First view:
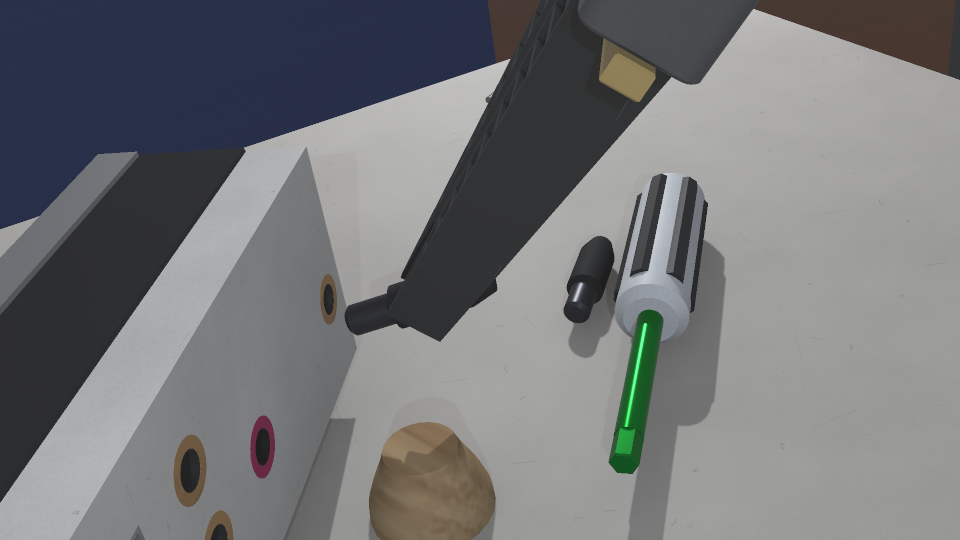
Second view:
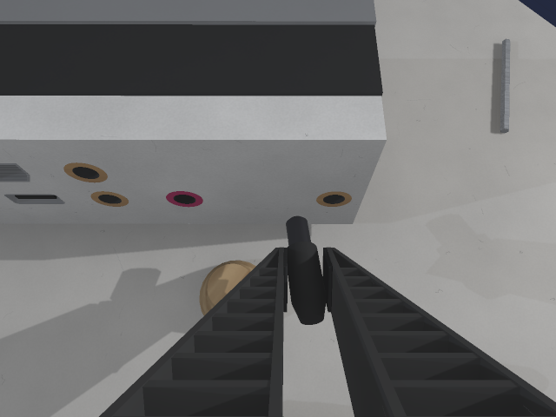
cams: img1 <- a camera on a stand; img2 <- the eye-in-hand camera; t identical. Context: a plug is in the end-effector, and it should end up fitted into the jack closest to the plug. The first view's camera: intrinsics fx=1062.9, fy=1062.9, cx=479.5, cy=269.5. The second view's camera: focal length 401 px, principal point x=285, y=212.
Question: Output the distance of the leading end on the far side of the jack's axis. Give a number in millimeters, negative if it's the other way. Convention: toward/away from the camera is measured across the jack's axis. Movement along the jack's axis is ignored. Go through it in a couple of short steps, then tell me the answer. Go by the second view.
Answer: The second view: leading end at x=296, y=220, jack at x=333, y=199
The first view: leading end at x=349, y=321, jack at x=328, y=299
Let g be the gap along the axis, d the offset away from the second view's camera, and s the offset to the right in the second view
s ≈ -15.5 mm
In the second view it looks 7.5 mm out along the axis: 0.9 g + 0.43 d + 0.02 s = 7.5
In the first view it looks 6.3 mm across the axis (down is positive): 0.78 d - 0.63 s = 6.3
Solving: g = 10.8 mm, d = -4.4 mm
Final answer: -4.4
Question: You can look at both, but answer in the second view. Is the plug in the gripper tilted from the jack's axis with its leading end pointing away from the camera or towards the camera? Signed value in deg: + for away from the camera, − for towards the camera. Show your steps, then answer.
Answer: If it were straight, the plug would be seen about 67° from end-on
It's seen about 54° from end-on
Its back end leans 67 - 54 = 13° towards the camera, so its leading end points away from the camera
Final answer: +13
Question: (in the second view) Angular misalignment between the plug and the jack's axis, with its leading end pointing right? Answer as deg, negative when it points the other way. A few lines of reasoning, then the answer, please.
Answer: Leading end at x=296, y=220
30 mm back along its center line: x=307, y=289
If it were straight, that would be at x=297, y=296
The difference has a component of 11.0 px right
At about 2.8 px/mm, that's 11.0 / 2.8 = 3.9 mm
Its back end leans asin(3.9 / 30) = 7° that way, so its leading end points left
Final answer: -7
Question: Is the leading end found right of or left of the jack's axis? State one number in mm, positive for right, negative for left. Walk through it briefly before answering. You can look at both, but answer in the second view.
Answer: Leading end at x=296, y=220, jack at x=333, y=199
Gap along the axis ≈ 10.8 mm
Pushed straight in, it lands at x=295, y=195
Its miss has a component of 37.9 px left
Scale that way ≈ 2.45 px/mm
Offset = 37.9 / 2.45 = 15.5 mm
Final answer: -15.5
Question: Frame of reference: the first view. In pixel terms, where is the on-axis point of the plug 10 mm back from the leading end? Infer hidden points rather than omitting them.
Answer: x=383, y=311
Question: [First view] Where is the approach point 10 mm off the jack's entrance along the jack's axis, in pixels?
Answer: x=362, y=298
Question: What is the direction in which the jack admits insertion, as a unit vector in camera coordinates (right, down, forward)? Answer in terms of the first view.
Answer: [-0.98, 0.04, 0.19]
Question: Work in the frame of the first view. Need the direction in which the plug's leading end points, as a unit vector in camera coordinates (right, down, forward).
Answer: [-0.93, 0.29, 0.22]
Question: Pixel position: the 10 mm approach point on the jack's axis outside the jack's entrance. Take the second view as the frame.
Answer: x=335, y=221
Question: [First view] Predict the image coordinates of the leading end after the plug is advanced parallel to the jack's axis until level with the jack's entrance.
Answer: x=311, y=322
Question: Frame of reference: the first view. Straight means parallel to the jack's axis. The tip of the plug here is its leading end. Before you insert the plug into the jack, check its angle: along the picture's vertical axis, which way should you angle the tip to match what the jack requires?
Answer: Up
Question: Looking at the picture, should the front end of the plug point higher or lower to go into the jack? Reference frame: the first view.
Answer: higher
